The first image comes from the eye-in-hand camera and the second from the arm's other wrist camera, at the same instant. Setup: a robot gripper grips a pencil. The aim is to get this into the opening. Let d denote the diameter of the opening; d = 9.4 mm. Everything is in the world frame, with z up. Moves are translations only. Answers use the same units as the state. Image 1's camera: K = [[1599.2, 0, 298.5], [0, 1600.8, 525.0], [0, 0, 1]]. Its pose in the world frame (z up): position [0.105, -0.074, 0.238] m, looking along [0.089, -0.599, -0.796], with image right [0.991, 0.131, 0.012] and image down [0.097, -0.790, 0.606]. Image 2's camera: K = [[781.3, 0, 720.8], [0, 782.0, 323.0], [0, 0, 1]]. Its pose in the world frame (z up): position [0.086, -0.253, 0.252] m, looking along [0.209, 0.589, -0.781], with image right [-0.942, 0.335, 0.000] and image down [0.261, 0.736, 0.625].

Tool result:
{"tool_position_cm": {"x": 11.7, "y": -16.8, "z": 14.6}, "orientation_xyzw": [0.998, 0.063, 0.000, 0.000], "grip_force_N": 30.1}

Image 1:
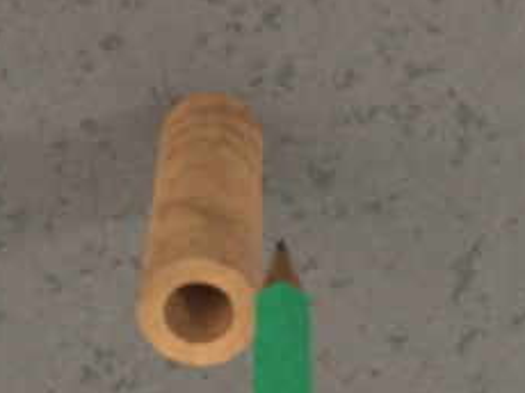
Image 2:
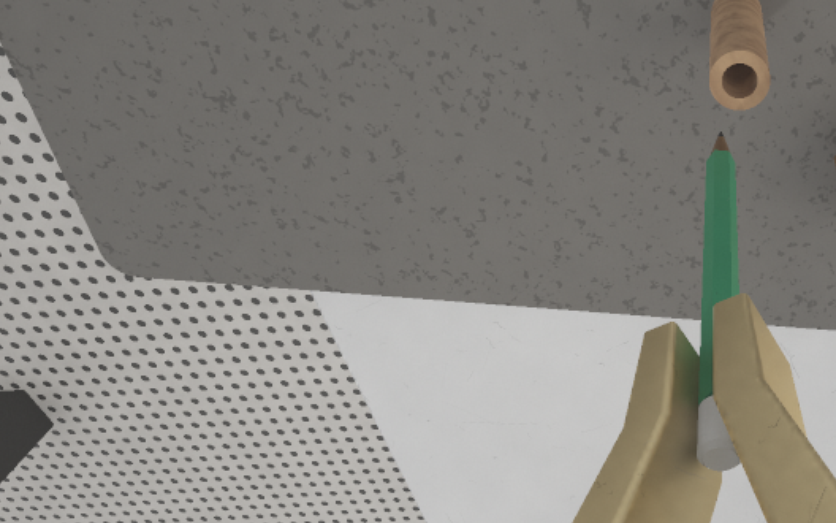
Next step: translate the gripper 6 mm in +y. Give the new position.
{"x": 11.7, "y": -16.2, "z": 14.6}
